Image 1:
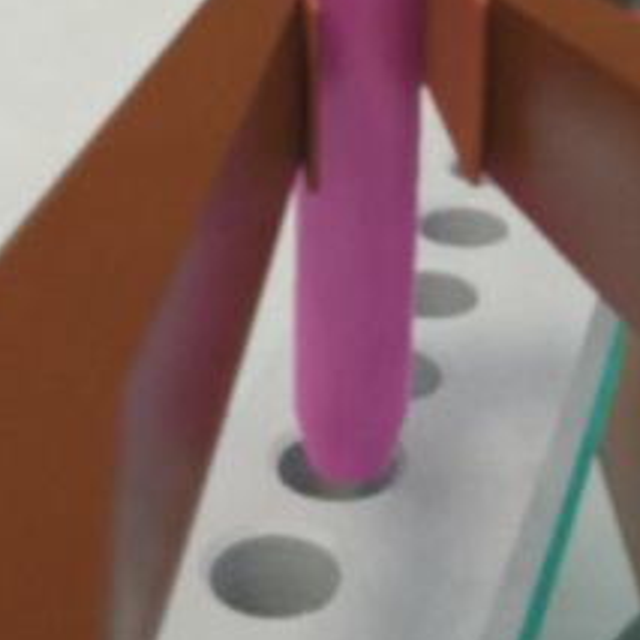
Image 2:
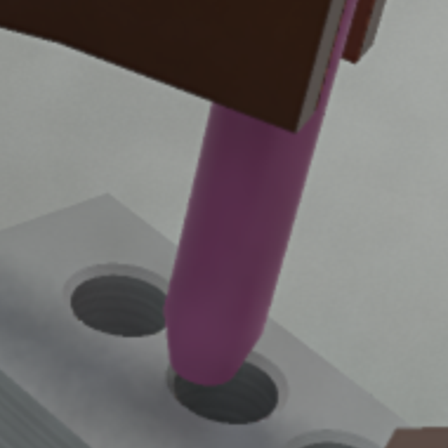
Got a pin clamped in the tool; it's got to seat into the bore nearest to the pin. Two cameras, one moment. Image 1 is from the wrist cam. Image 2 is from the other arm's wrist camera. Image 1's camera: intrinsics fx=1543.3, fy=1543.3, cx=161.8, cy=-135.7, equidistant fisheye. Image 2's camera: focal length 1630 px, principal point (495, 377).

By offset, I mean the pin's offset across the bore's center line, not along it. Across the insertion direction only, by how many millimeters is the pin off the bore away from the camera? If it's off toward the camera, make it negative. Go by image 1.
-3 mm
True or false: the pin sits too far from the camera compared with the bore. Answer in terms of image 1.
False
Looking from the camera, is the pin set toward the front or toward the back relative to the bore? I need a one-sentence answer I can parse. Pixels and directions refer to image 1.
It is set toward the front.
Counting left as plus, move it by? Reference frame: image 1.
1 mm
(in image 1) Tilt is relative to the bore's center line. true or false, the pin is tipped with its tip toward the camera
true
